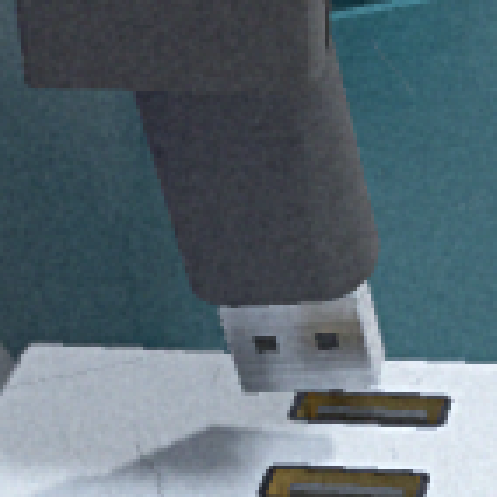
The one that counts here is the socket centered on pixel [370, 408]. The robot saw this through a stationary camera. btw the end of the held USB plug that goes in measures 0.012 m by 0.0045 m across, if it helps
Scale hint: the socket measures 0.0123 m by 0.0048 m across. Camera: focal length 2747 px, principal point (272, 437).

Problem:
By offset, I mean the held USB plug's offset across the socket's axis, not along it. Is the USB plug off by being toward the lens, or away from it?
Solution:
Toward the lens, 2 mm.

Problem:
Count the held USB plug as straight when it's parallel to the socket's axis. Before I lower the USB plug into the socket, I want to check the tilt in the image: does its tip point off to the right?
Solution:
Yes

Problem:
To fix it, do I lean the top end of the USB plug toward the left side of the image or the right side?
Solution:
Right side

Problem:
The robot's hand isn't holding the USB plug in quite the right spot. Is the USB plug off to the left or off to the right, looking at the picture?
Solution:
It's off to the left.

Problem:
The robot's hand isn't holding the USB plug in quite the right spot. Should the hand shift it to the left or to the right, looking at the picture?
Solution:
It should shift it to the right.

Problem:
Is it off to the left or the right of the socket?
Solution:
left

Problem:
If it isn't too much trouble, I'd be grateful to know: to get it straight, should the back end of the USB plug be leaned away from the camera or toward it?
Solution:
Away
